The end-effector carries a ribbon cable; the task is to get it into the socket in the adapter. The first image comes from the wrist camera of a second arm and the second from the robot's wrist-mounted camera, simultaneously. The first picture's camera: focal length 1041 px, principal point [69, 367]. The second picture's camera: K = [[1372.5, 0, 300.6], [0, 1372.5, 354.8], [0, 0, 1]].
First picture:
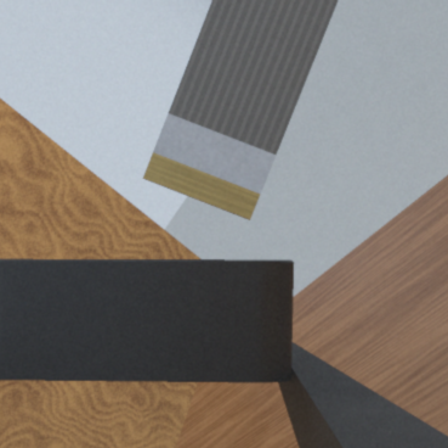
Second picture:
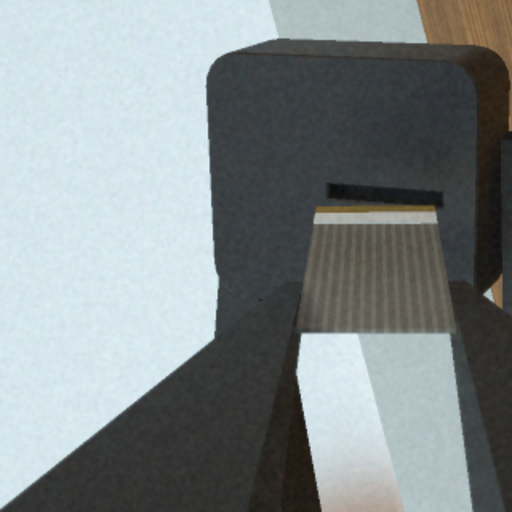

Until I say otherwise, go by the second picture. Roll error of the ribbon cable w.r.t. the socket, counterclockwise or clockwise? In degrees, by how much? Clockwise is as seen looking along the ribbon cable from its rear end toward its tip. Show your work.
Across its tip, its midline runs from [316, 209] to [434, 208]
Matched to the socket, that would run from [316, 209] to [434, 208]
So it's rolled about 0°
Answer: 0°
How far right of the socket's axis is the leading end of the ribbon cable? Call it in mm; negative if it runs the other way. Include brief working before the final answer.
Tip at [375, 208], socket at [383, 196]
Gap along the axis ≈ 9.0 mm
Pushed straight in, it lands at [396, 194]
Its miss has a component of 13.0 px right
Scale that way ≈ 6.32 px/mm
Offset = 13.0 / 6.32 = 2.1 mm
Answer: 2.1
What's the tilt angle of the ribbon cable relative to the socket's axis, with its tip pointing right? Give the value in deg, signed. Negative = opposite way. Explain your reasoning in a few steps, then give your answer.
Tip at [375, 208]
50 mm back along its center line: [375, 314]
If it were straight, that would be at [215, 313]
The difference has a component of 149.2 px right
At about 8.33 px/mm, that's 149.2 / 8.33 = 17.9 mm
Its rear end leans asin(17.9 / 50) = 21° that way, so its tip points left
Answer: -21
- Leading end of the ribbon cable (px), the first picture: [196, 199]
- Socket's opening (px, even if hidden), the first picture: [181, 260]
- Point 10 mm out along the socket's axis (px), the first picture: [182, 192]
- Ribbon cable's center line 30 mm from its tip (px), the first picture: [273, 3]
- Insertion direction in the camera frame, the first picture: [0.00, 1.00, 0.09]
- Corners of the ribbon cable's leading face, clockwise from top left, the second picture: [316, 206], [434, 205], [434, 211], [316, 212]
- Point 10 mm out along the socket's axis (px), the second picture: [359, 211]
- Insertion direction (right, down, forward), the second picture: [0.41, -0.33, 0.85]
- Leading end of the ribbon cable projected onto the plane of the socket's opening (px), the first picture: [195, 260]
